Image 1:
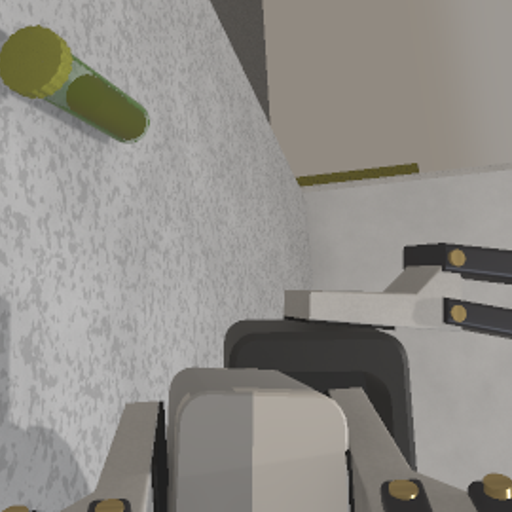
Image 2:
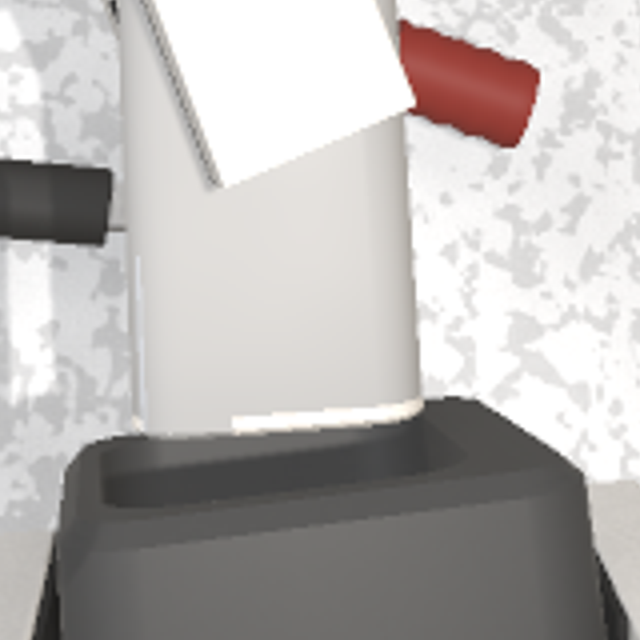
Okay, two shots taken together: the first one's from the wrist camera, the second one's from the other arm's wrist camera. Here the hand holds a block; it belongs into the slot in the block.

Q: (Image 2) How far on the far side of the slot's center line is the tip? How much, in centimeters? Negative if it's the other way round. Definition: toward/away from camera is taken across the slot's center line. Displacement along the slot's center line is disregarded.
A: +2.4

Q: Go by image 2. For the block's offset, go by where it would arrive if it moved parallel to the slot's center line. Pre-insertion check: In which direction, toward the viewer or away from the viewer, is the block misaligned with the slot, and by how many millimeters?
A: Away from the viewer, 24 mm

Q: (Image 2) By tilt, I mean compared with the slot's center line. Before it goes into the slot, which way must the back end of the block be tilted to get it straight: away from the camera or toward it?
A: The back end must be tilted 4° away from the camera.

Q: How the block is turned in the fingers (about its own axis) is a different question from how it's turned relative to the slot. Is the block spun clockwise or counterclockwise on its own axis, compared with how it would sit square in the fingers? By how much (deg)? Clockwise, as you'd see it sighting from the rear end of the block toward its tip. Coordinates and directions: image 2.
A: Clockwise, 6°

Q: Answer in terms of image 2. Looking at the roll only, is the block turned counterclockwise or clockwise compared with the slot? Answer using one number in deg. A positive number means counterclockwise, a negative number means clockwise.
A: -2

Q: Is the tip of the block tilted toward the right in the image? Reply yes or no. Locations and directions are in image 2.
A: no

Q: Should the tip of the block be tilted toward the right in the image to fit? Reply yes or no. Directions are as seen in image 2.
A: yes
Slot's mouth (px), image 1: (325, 446)
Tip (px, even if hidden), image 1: (230, 436)
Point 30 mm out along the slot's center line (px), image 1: (347, 477)
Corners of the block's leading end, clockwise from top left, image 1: (172, 368), (290, 372), (290, 507), (165, 505)
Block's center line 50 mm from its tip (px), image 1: (258, 482)
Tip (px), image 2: (272, 398)
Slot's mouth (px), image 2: (273, 455)
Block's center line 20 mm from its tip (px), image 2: (263, 217)
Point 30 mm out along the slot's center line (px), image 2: (245, 144)
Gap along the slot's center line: 0.2 cm
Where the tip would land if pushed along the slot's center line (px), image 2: (274, 413)
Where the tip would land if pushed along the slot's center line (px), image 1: (230, 435)

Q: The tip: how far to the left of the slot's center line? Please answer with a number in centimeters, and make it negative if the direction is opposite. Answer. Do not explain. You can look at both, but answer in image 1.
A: +2.4

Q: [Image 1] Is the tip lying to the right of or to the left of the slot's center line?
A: Left
